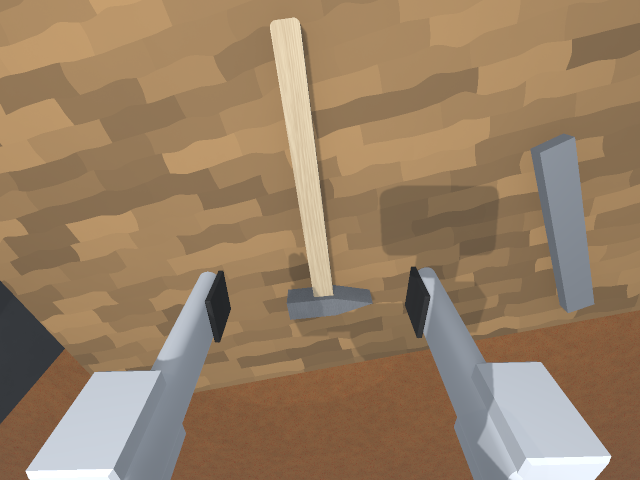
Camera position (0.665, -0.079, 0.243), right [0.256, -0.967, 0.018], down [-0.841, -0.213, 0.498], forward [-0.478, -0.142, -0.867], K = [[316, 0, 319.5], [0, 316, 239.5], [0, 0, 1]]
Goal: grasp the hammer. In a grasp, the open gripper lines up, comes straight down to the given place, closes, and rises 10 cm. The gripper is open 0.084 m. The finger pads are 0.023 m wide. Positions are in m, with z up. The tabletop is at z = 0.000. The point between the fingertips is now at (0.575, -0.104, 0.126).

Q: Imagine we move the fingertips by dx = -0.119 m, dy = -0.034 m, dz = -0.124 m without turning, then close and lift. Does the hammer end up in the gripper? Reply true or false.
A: false

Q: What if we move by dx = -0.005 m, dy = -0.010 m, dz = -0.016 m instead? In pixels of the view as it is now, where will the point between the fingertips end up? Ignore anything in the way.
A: (333, 279)

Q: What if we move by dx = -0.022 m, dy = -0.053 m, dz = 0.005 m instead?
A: (408, 347)

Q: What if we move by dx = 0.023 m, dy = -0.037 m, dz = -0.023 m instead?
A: (398, 240)

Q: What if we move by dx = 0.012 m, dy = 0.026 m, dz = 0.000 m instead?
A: (266, 255)

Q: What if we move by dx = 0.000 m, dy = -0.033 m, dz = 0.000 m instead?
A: (383, 300)

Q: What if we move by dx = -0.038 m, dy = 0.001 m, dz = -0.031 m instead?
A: (299, 303)

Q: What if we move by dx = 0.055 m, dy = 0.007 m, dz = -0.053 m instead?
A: (330, 141)
